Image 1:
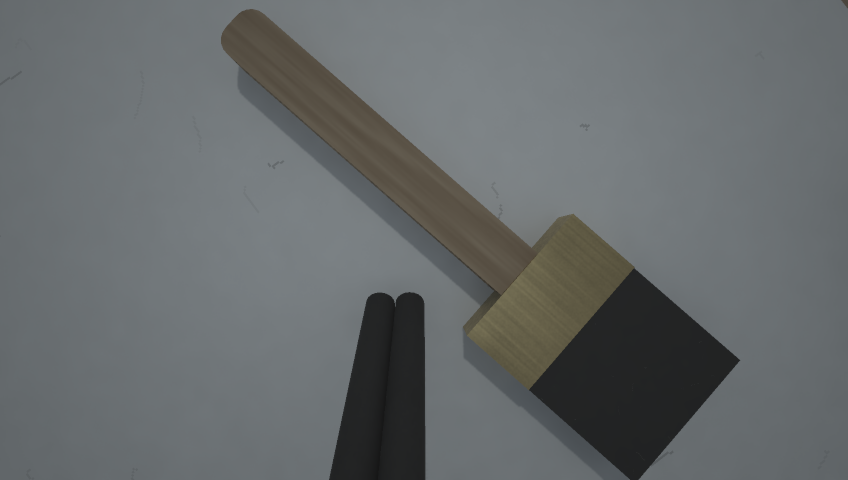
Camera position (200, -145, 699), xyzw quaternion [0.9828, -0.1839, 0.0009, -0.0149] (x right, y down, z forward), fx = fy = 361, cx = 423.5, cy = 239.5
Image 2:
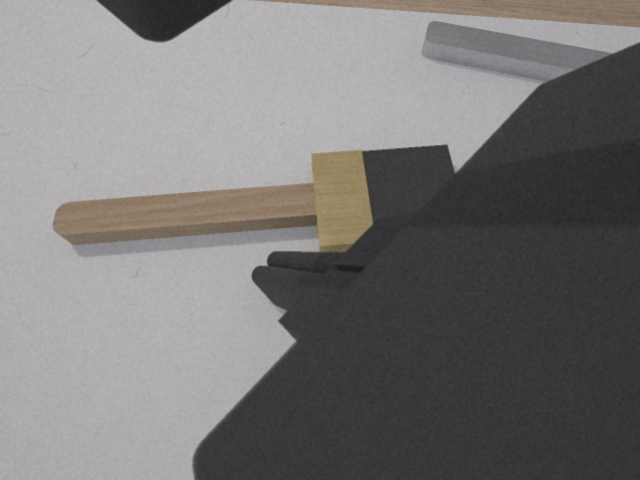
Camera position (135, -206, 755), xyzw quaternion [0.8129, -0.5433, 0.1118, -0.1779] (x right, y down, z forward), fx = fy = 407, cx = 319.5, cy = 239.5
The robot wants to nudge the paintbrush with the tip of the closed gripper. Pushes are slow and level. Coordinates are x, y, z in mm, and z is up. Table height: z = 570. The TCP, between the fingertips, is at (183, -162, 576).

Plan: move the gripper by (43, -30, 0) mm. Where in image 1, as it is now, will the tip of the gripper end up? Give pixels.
(547, 354)

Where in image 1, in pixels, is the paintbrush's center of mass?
(506, 265)

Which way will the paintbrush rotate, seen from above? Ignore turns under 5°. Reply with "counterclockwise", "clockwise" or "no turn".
counterclockwise
